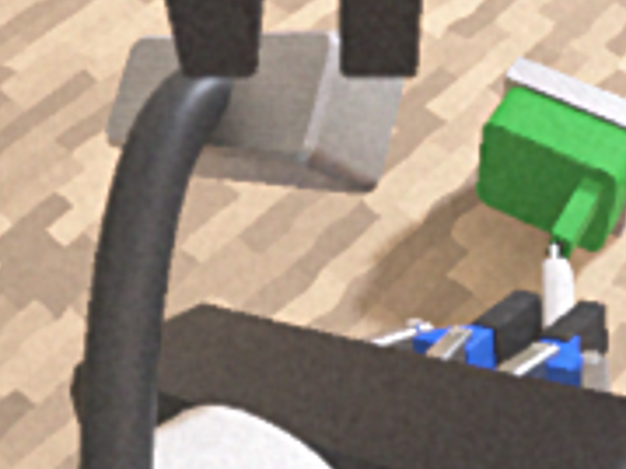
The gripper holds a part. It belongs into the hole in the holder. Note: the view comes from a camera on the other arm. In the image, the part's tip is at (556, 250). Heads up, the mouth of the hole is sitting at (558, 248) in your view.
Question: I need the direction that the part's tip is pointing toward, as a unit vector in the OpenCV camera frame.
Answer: [0.09, -0.76, 0.64]
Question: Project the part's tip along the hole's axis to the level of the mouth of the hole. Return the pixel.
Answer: (558, 248)
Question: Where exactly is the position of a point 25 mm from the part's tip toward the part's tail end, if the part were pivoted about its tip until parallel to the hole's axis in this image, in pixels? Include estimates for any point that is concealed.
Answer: (522, 307)
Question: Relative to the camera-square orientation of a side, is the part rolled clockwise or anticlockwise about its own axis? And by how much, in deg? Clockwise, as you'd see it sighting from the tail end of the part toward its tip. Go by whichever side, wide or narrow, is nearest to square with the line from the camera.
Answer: Unclear from this view: probably between 8.0° anticlockwise and 65.0° anticlockwise. I'd look again from closer, or from another side.
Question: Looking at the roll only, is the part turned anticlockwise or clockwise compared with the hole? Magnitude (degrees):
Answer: Hard to tell from this view: somewhere between 10.0° anticlockwise and 67.0° anticlockwise. A closer look or another angle would help.
